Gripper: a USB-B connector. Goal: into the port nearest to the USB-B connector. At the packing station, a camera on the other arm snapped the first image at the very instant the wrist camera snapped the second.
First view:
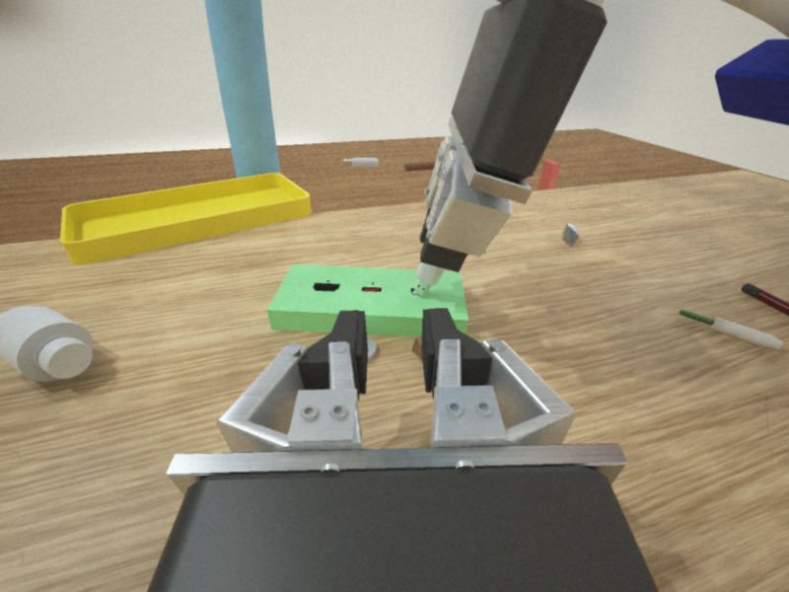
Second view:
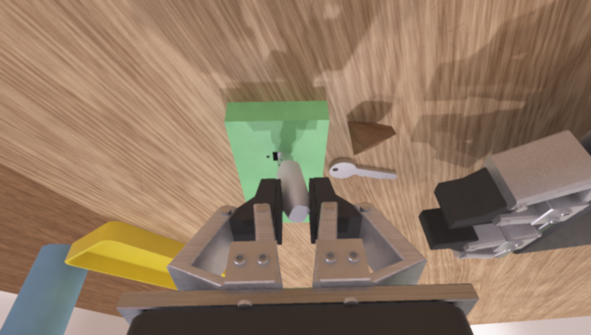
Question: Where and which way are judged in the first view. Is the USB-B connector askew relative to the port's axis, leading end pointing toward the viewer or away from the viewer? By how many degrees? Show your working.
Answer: Leading end at (420, 291)
20 mm back along its center line: (432, 267)
If it were straight, that would be at (422, 262)
The difference has a component of 2.4 px toward the viewer
At about 0.84 px/mm, that's 2.4 / 0.84 = 2.9 mm
Its rear end leans asin(2.9 / 20) = 8° that way, so its leading end points away from the viewer
=> away, 8°
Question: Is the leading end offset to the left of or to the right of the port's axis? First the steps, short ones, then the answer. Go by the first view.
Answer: Leading end at (420, 291), port at (417, 291)
Gap along the axis ≈ 2.7 mm
Pushed straight in, it lands at (420, 294)
Its miss has a component of 2.8 px to the right
Scale that way ≈ 1.6 px/mm
Offset = 2.8 / 1.6 = 1.7 mm
=> right
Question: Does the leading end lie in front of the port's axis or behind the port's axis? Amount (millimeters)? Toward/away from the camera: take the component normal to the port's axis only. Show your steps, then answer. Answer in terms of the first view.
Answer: The first view: leading end at (420, 291), port at (417, 291)
The second view: leading end at (285, 158), port at (279, 156)
Let g be the gap along the axis, d the offset away from the first view's camera, and s the offset to the right in the first view
s ≈ 1.7 mm
In the first view it looks 0.5 mm out along the axis: 0.84 g + 0.55 d = 0.5
In the second view it looks 3.1 mm across the axis (right is positive): -1.0 d - 0.02 s = 3.1
Solving: g = 2.6 mm, d = -3.1 mm
=> in front, 3.1 mm
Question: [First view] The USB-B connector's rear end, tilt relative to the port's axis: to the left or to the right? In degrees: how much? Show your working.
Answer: Leading end at (420, 291)
20 mm back along its center line: (432, 267)
If it were straight, that would be at (422, 262)
The difference has a component of 10.0 px to the right
At about 1.71 px/mm, that's 10.0 / 1.71 = 5.8 mm
Its rear end leans asin(5.8 / 20) = 17° that way, so its leading end points to the left
=> right, 17°
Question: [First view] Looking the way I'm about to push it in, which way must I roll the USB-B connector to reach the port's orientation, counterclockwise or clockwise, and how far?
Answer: Counterclockwise, 24°.
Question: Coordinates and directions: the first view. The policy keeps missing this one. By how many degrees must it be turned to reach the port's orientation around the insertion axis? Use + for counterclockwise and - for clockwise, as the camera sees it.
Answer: 24°
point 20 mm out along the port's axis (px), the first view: (419, 263)
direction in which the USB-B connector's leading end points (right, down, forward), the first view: [-0.30, 0.68, 0.67]
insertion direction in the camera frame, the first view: [-0.02, 0.83, 0.56]
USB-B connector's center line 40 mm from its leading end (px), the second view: (296, 205)
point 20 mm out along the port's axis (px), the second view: (279, 184)
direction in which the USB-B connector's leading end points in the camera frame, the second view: [-0.17, -0.58, 0.79]
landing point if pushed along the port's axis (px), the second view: (285, 154)
